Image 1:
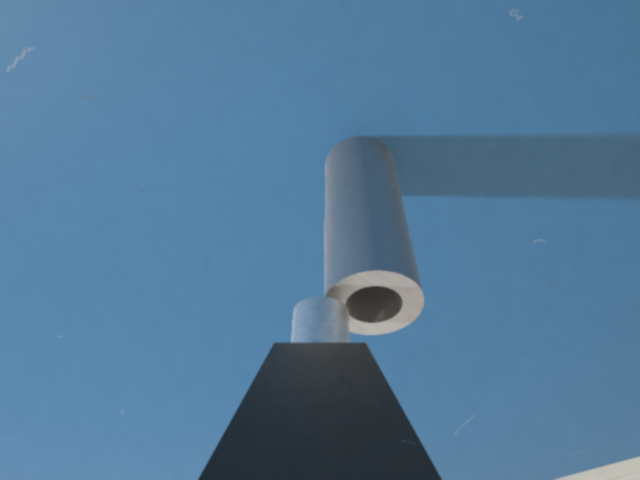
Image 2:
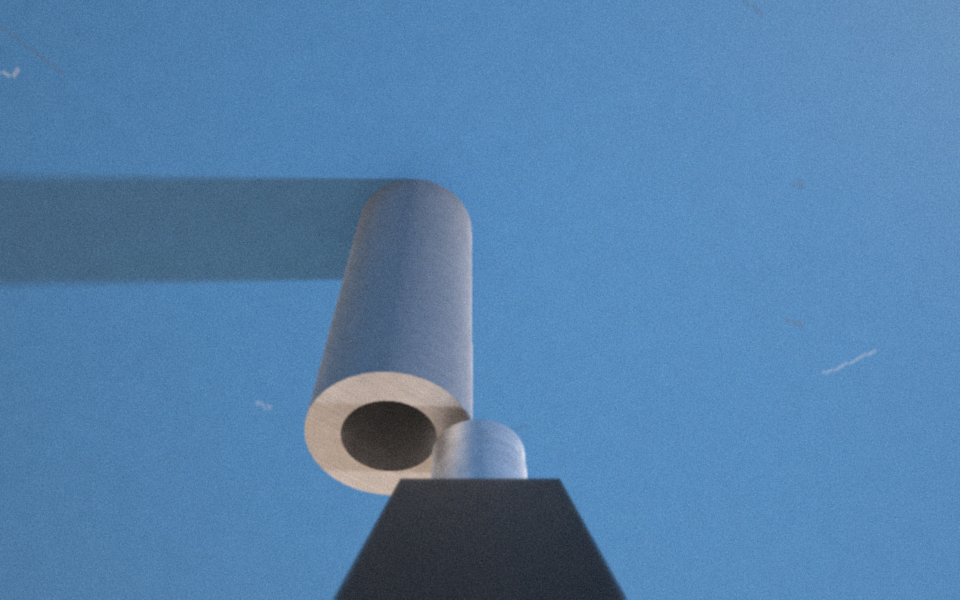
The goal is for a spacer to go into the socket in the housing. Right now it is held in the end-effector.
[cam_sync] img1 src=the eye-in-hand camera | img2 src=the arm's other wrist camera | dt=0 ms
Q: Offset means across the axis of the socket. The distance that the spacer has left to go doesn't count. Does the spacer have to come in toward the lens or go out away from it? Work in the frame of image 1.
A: out

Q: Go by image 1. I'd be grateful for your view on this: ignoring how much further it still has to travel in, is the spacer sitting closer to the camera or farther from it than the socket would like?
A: closer

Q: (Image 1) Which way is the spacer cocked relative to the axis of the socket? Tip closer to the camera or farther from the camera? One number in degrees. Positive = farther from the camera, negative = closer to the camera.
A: -4

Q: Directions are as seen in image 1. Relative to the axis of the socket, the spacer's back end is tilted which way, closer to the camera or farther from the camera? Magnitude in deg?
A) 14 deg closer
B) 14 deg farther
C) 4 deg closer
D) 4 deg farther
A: D

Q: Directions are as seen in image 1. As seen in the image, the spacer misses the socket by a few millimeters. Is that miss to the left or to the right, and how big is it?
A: To the left, 8.3 mm
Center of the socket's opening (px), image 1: [373, 305]
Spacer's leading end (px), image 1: [321, 312]
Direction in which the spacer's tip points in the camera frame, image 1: [0.02, -0.72, 0.69]
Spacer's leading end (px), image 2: [478, 456]
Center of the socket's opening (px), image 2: [388, 437]
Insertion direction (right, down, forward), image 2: [-0.01, -0.55, 0.83]
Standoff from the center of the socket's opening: 2.1 mm
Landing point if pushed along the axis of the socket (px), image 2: [477, 440]
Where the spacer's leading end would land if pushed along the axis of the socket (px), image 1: [321, 302]
